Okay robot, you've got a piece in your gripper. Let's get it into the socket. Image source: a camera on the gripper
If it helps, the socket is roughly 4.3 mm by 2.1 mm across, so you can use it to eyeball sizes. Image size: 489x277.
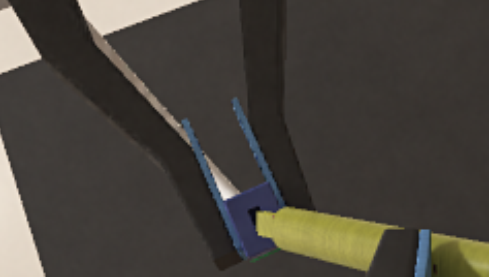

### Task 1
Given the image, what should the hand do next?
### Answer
Tilt the piece's rear end 24° to the left and 8° toward the top of the picture, pivoting on its tip. Turn it 18° anticlockwise, as seen from its rear end. Move the piece 0.6 mm to the left and 1.1 mm toward the top of the picture. Then slide it straight in.
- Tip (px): [260, 222]
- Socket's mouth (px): [258, 219]
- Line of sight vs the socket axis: 4°
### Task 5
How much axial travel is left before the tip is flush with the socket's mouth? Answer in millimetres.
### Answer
Unclear when looking along the axis: about 0 to 19 mm. A side view would settle it.
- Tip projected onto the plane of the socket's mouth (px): [261, 225]
